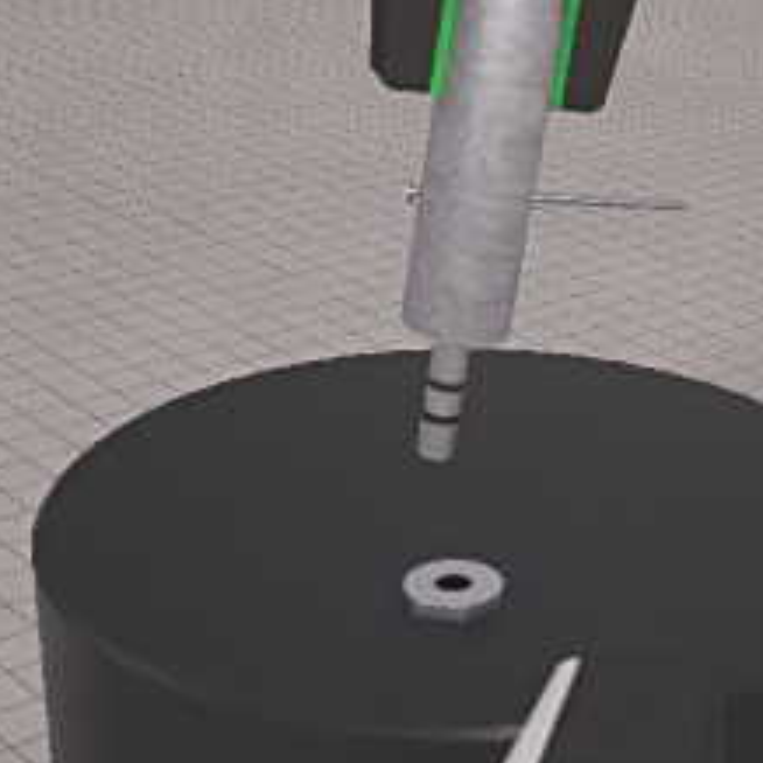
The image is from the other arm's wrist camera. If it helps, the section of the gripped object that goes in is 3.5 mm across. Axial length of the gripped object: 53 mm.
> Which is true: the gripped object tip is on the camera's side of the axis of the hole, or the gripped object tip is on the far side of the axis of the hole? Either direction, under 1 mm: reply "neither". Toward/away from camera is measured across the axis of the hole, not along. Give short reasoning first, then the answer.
Tip at [433, 457], hole at [453, 583]
Gap along the axis ≈ 10.9 mm
Pushed straight in, it lands at [433, 554]
Its miss has a component of 29.4 px away from the camera
Scale that way ≈ 4.76 px/mm
Offset = 29.4 / 4.76 = 6.2 mm
Answer: Far side
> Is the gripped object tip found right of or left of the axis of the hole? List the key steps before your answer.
Tip at [433, 457], hole at [453, 583]
Gap along the axis ≈ 10.9 mm
Pushed straight in, it lands at [433, 554]
Its miss has a component of 20.3 px left
Scale that way ≈ 10.25 px/mm
Offset = 20.3 / 10.25 = 2.0 mm
Answer: Left
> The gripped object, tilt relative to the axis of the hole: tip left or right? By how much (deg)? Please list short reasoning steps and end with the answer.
Tip at [433, 457]
30 mm back along its center line: [481, 168]
If it were straight, that would be at [434, 166]
The difference has a component of 46.5 px right
At about 11.01 px/mm, that's 46.5 / 11.01 = 4.2 mm
Its top leans asin(4.2 / 30) = 8° that way, so its tip points left
Answer: 8° left
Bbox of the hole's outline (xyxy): [434, 574, 472, 592]
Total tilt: 8°
